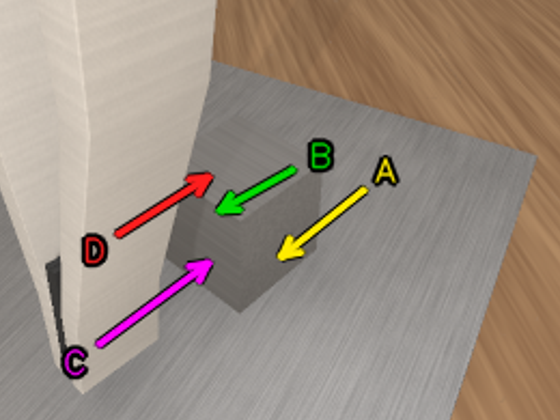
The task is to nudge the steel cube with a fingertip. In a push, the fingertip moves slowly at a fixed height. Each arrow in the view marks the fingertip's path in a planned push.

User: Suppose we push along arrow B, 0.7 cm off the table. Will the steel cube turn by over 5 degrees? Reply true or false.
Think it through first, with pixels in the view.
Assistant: The push goes from [292, 169] to [220, 210].
In the view, it goes mostly left.
The center of mass is at [238, 208]. Projected to the push's height, it's at [238, 234].
The push's line passes above the center of mass.
Pushing left, above the center of mass, turns it counterclockwise.
Answer: true
